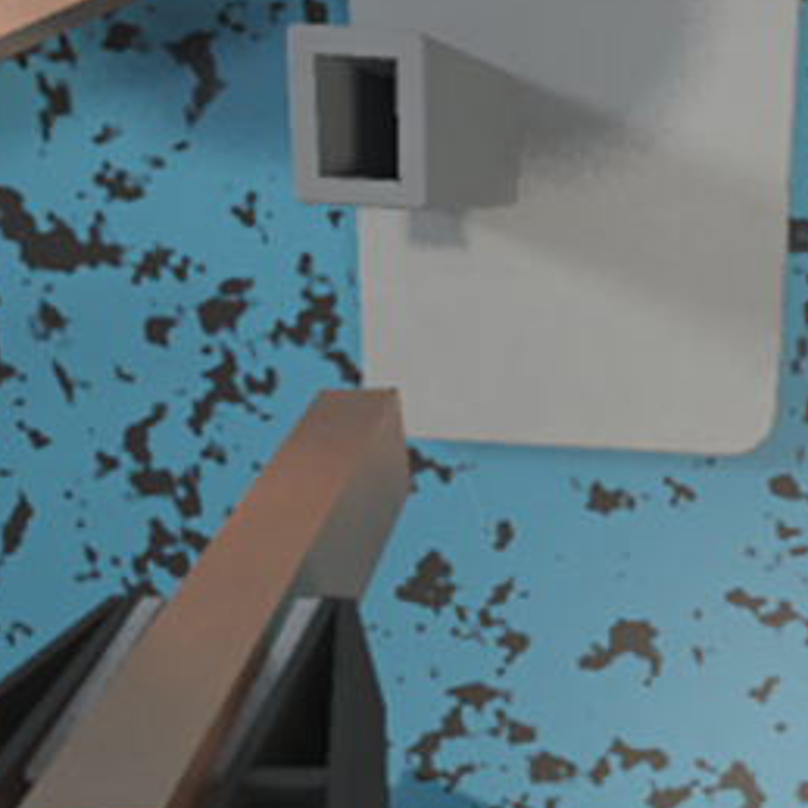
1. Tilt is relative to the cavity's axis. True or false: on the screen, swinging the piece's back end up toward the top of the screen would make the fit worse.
False

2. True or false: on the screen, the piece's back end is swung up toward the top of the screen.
False

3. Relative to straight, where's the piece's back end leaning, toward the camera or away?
It's leaning toward the camera.

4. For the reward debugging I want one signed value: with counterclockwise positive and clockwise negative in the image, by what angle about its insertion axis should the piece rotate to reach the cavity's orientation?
-3°

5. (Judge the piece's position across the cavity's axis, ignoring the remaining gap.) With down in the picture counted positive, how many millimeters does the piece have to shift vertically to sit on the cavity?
-41.2 mm

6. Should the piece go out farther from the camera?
No
